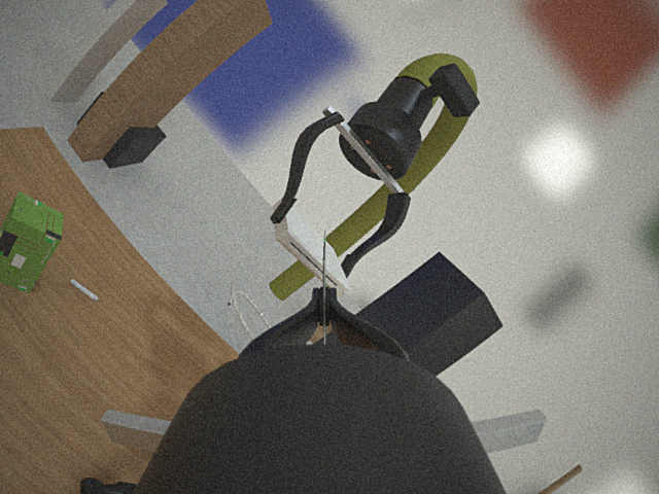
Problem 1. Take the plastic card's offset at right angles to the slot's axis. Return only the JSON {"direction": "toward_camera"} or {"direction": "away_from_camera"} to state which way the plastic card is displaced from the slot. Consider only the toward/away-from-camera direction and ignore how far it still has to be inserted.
{"direction": "toward_camera"}
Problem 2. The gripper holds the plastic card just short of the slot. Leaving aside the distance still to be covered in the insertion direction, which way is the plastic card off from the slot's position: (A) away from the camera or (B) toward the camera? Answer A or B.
B
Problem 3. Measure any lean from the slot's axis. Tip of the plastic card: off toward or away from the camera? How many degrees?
Away, 15°
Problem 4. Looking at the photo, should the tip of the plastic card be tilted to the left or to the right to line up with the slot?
To the left.
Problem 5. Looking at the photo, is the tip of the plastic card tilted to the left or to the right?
To the right.
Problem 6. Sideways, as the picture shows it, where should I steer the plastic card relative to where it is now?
Further left
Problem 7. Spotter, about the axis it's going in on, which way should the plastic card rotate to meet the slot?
Counterclockwise
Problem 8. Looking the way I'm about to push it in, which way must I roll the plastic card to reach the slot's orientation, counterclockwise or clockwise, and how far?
Counterclockwise, 41°.
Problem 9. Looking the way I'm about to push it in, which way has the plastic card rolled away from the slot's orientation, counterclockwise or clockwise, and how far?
Clockwise, 41°.
